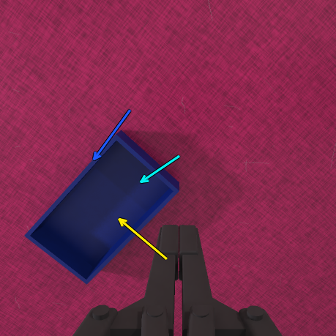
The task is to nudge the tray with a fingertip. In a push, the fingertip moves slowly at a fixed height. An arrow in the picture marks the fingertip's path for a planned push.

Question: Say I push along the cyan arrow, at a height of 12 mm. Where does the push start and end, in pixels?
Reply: From [178, 156] to [141, 181]

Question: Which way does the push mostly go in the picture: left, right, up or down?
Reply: left

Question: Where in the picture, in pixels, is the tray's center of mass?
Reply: [104, 206]

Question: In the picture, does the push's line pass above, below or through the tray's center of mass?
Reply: Through it

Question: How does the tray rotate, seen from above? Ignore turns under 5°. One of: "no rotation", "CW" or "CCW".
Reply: no rotation
